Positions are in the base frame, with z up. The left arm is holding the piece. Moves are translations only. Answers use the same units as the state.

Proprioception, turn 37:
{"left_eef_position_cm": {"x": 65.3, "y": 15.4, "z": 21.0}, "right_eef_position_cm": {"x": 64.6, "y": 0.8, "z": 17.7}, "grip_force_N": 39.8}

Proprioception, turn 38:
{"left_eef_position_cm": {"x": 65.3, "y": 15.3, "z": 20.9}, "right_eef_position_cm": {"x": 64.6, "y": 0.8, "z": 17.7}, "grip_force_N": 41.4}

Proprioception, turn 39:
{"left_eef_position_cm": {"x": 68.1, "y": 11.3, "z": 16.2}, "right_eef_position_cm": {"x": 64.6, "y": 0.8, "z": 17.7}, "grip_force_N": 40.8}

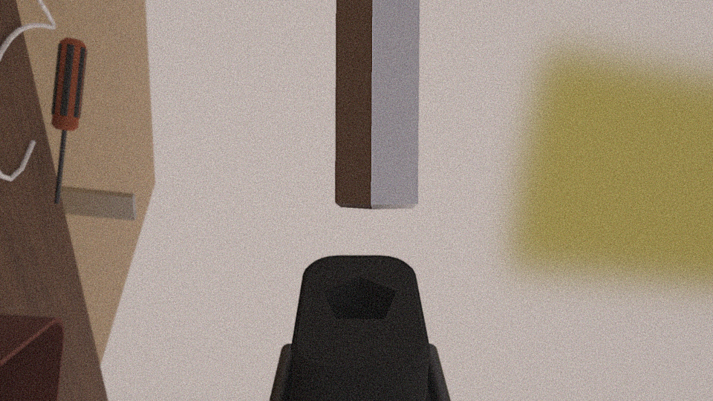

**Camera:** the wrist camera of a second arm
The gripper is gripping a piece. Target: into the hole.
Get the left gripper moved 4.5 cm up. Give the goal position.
{"x": 68.1, "y": 11.3, "z": 20.7}
